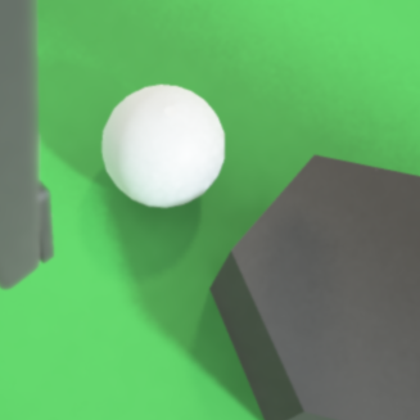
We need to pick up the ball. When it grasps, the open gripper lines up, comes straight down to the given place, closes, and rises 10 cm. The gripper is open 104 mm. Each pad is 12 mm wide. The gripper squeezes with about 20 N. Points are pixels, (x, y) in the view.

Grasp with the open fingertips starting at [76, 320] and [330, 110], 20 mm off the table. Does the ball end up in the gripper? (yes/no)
no
